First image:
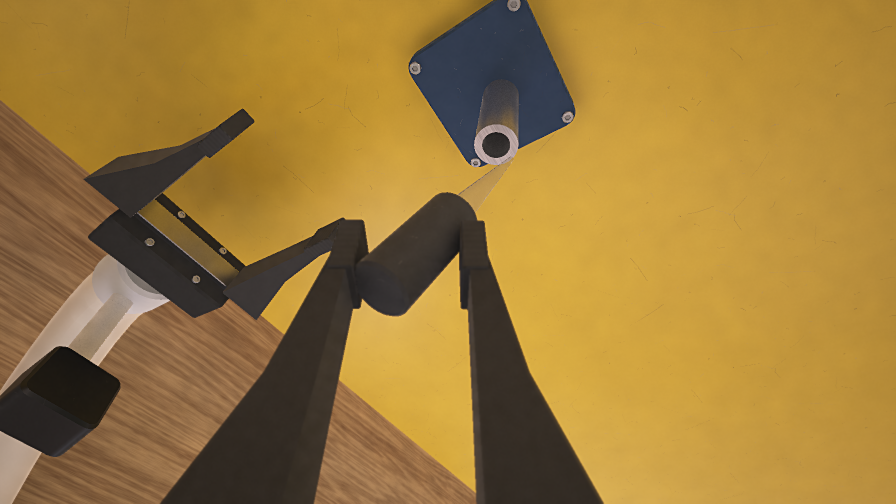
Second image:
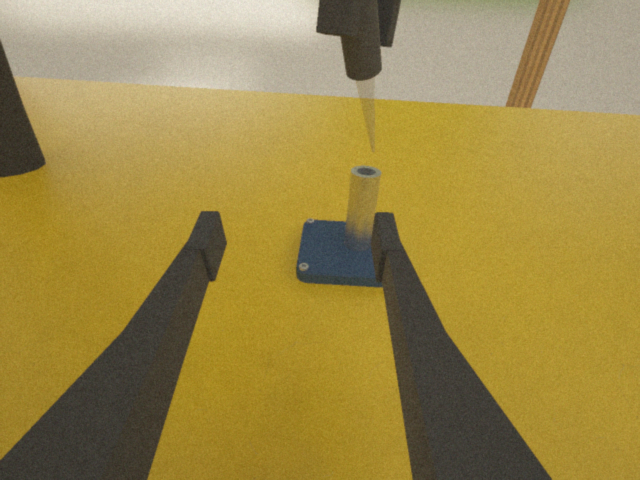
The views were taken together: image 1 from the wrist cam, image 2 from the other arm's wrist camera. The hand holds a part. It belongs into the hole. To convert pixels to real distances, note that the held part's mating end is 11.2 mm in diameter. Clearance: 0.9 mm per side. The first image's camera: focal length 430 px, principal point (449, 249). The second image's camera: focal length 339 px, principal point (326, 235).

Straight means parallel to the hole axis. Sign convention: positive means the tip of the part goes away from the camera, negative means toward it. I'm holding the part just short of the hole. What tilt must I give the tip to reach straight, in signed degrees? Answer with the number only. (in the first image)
-3

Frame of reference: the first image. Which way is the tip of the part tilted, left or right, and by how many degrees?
Right, 22 degrees
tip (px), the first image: (511, 158)
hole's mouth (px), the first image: (496, 145)
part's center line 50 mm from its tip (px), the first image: (458, 211)
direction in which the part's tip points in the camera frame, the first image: [0.49, -0.53, 0.69]
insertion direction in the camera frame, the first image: [0.13, -0.64, 0.76]
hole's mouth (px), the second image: (366, 171)
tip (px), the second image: (373, 151)
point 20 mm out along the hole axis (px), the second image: (369, 142)
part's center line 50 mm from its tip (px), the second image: (364, 78)
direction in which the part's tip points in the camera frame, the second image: [0.20, 0.63, 0.75]
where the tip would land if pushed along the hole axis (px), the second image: (371, 168)
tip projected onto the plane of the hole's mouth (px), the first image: (512, 146)

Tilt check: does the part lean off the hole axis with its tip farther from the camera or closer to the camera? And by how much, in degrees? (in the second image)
farther, 19°

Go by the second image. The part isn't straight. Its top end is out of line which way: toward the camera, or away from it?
toward

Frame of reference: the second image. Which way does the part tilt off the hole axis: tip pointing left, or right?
right

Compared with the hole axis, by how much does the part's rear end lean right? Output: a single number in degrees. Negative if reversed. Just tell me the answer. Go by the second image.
-12
